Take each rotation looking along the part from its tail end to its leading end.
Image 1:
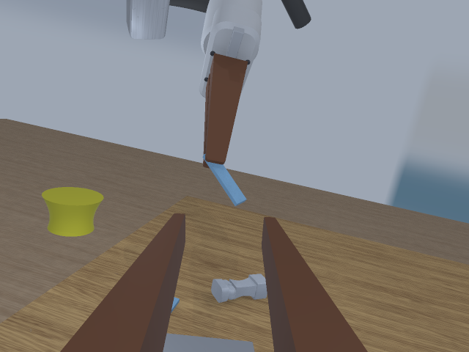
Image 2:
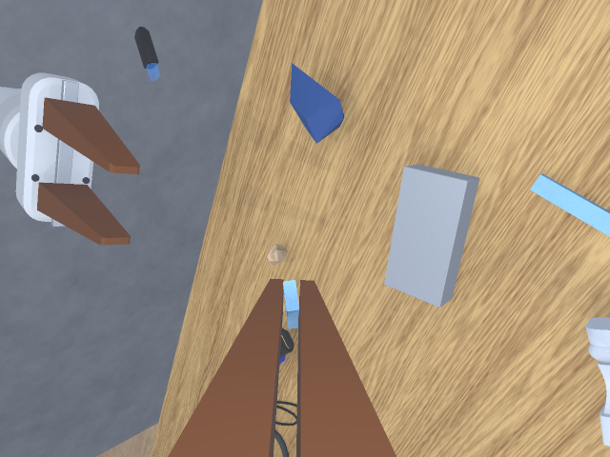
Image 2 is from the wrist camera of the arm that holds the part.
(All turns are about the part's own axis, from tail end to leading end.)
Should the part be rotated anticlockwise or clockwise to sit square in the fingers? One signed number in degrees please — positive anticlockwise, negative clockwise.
-10
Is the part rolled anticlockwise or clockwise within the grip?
anticlockwise
